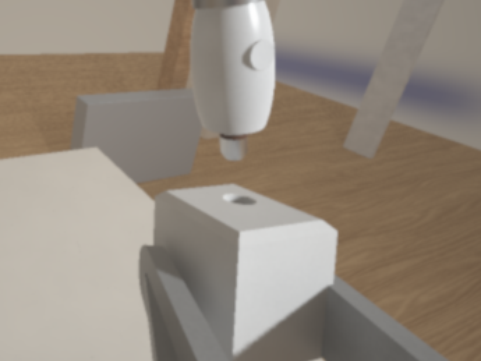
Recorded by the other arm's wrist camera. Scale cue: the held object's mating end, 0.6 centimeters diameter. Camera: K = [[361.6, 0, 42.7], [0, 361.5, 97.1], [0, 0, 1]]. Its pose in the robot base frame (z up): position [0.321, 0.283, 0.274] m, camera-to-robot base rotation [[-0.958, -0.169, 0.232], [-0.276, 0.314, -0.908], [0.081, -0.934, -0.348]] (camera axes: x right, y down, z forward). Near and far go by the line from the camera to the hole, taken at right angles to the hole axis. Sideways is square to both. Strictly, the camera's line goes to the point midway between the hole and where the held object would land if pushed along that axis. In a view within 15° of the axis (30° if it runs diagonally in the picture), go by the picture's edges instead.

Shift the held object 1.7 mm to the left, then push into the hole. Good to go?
No. That move goes the wrong way. Swing the held object's rear end 4.1° to the right and 13.0° away from the viewer, pivoting on its tip. Shift the held object 1.7 mm to the right. Then push it straight in.
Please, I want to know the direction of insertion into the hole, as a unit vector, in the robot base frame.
[-0.14, 0.24, -0.96]
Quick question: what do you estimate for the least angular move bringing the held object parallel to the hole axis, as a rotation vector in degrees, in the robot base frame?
[11, -7, -3]
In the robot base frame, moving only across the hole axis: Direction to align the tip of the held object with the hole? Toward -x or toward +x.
-x
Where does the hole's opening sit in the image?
(239, 199)
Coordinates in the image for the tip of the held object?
(233, 156)
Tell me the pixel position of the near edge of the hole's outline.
(239, 203)
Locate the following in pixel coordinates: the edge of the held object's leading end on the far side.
(234, 153)
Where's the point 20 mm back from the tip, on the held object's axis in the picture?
(231, 78)
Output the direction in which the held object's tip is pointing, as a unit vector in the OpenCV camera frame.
[0.16, 0.96, 0.25]
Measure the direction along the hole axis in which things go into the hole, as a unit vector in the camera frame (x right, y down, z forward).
[-0.01, 1.00, 0.09]
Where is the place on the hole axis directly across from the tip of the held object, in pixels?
(241, 157)
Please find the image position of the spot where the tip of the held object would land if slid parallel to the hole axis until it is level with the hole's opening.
(231, 198)
